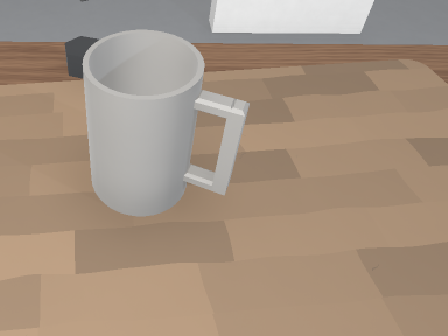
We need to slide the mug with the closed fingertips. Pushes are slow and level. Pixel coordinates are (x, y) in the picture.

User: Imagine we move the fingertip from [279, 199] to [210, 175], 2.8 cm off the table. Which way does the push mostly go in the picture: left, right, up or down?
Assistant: left

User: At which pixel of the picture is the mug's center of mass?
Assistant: [149, 134]

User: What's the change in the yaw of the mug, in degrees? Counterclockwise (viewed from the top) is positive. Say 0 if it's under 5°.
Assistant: 0
